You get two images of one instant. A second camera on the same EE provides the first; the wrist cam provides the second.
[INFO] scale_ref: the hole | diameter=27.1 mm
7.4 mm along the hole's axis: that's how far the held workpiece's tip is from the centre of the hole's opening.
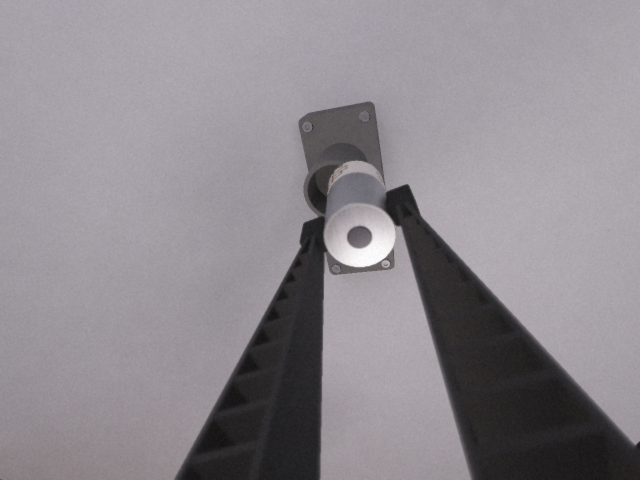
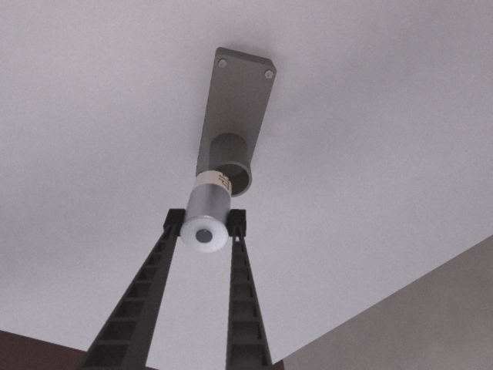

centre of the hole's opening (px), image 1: [334, 191]
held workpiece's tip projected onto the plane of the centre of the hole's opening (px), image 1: [356, 182]
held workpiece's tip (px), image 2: [212, 187]
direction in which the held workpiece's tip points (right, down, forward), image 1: [0.04, -0.47, 0.88]
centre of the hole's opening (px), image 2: [230, 180]

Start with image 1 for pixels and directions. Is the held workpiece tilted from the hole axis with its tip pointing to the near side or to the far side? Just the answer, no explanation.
near side
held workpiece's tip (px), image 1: [355, 187]

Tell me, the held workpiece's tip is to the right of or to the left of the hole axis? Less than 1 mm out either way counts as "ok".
right

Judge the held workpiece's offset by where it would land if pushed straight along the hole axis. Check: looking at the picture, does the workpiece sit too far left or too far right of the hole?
Too far right
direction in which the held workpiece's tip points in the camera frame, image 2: [-0.02, -0.51, 0.86]
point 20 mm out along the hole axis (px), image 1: [329, 205]
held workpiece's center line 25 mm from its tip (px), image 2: [208, 208]

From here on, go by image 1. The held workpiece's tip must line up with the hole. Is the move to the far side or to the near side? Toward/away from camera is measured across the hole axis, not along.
far side

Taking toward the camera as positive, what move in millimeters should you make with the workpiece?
-7.5 mm
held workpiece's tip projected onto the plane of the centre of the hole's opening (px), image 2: [212, 180]
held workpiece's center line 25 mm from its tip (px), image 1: [357, 208]
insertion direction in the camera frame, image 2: [-0.08, -0.59, 0.81]

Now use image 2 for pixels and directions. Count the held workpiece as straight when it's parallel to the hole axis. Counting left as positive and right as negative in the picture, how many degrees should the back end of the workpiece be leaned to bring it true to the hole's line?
-4°

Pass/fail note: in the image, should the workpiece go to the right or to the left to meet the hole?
To the right

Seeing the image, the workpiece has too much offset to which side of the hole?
The left
